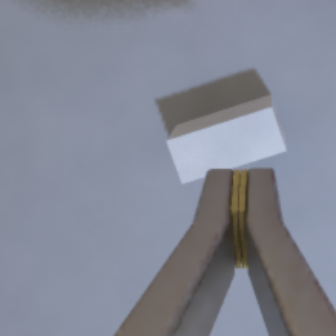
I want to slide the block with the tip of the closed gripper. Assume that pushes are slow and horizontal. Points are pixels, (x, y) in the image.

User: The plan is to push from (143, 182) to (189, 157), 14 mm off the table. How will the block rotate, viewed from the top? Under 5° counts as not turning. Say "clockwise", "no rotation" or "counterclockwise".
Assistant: no rotation
